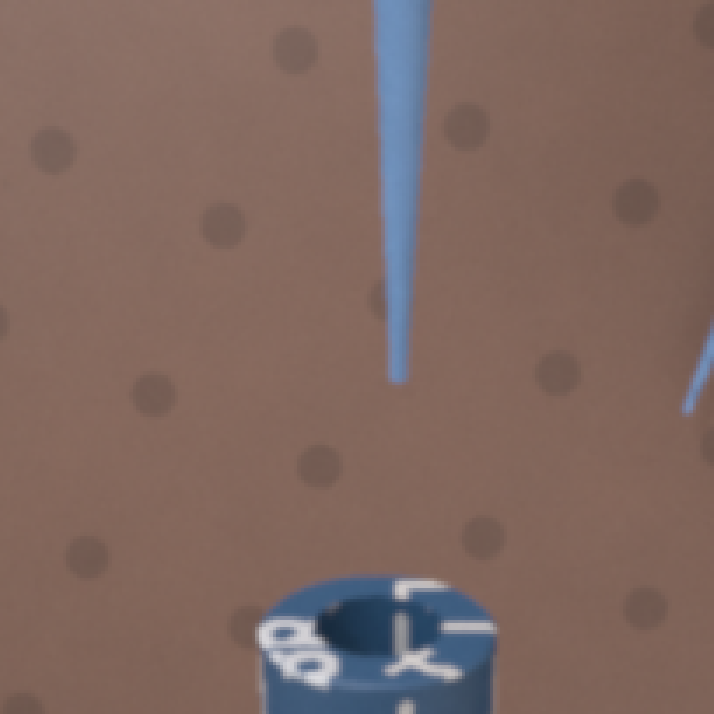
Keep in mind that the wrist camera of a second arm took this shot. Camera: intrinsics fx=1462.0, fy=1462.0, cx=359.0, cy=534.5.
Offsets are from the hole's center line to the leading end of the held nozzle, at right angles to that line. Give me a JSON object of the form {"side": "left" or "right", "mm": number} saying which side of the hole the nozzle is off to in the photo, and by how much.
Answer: {"side": "right", "mm": 1.4}
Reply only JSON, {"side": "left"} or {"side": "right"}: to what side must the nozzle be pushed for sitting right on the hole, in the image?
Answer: {"side": "left"}
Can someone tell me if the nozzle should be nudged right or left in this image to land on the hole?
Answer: It should be nudged left.
